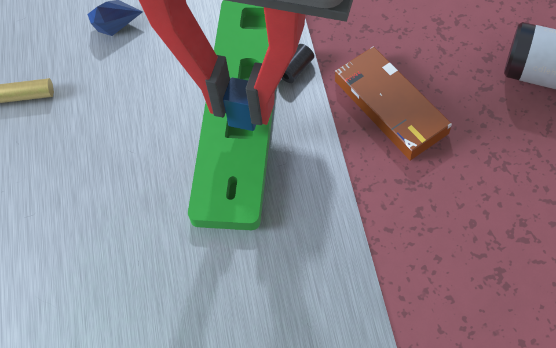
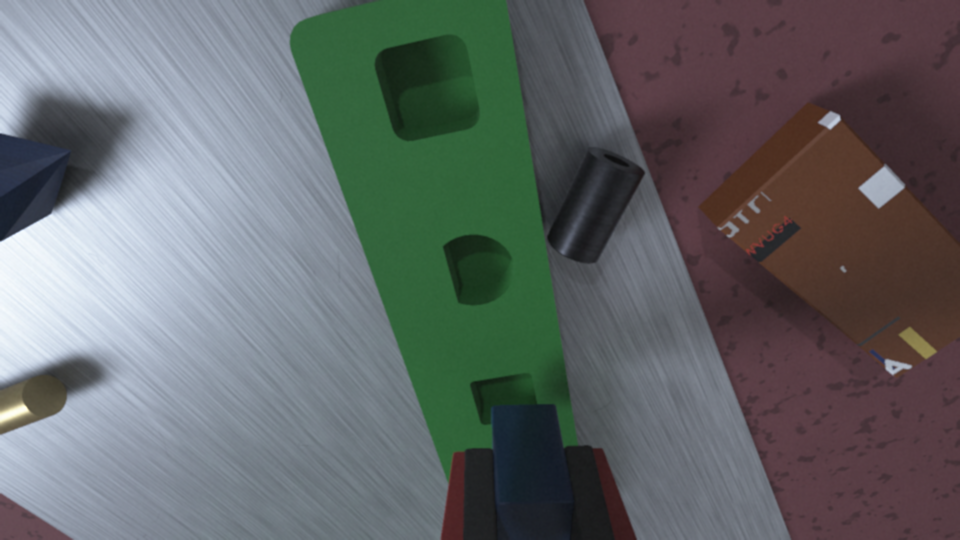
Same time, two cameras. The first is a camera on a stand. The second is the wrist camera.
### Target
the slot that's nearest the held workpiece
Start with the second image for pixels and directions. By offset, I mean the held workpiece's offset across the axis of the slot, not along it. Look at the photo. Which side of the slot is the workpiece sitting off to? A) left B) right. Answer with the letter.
B
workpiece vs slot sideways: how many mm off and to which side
4 mm, right
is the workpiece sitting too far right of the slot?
yes
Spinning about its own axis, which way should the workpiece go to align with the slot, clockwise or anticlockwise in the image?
It should go anticlockwise.
